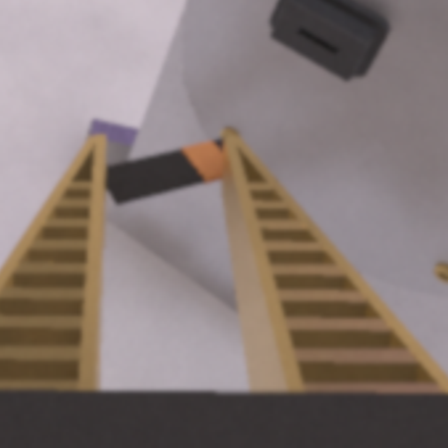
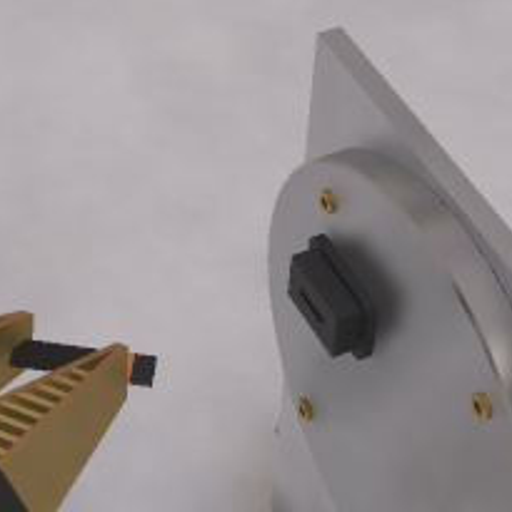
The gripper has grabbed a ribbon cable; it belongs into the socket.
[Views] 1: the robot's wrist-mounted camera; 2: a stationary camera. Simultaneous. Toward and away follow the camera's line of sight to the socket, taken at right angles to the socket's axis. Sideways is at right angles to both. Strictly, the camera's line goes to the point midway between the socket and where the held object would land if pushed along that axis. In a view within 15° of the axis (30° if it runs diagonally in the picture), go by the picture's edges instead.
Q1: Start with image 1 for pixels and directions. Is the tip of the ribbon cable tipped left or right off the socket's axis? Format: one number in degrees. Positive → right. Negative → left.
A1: +33

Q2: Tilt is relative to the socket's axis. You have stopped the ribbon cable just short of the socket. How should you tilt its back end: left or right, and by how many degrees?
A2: Right, 33°

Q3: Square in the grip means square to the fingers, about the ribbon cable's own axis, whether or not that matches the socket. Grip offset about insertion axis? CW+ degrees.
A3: +17°

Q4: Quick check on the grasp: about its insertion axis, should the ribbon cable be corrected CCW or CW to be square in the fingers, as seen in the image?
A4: CCW

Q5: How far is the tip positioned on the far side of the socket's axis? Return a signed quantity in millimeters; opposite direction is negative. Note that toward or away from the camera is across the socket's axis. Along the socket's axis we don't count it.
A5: +3.2

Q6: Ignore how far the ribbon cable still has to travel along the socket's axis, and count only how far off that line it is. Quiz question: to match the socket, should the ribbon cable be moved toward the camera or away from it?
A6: Toward it

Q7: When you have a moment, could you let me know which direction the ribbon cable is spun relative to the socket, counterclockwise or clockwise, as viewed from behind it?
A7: Counterclockwise

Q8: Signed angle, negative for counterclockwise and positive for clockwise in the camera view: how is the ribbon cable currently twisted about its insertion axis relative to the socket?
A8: -12°
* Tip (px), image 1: (243, 153)
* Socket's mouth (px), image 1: (317, 41)
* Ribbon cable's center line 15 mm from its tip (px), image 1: (165, 172)
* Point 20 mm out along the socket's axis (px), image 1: (276, 102)
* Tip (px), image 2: (154, 371)
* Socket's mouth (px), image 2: (311, 306)
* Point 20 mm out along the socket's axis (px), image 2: (212, 341)
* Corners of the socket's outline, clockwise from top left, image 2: (300, 288), (322, 319), (321, 325), (299, 294)
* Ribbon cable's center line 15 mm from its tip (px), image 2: (70, 359)
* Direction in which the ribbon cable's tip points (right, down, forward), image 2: [0.99, 0.12, -0.09]
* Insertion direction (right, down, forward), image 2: [0.91, -0.24, 0.34]
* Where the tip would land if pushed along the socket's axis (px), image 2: (309, 317)
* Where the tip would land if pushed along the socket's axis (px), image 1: (310, 52)

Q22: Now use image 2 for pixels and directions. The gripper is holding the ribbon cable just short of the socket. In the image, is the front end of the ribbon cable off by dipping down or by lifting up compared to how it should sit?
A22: down

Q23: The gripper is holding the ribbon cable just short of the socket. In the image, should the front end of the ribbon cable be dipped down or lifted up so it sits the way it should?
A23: up
